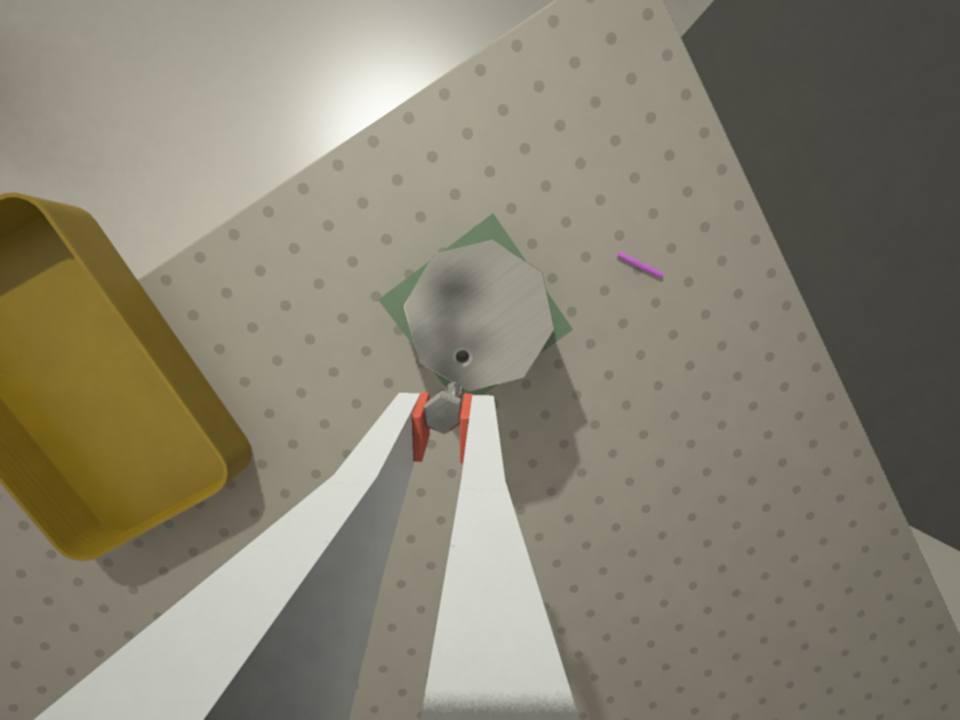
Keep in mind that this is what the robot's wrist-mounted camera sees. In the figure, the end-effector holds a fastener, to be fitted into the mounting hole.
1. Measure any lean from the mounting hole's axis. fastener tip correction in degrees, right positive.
-5
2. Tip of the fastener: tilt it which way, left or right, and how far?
5° to the left
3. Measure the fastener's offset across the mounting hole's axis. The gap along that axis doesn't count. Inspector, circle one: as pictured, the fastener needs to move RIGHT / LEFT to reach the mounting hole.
Right
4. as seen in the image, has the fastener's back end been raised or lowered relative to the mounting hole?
it's been raised.
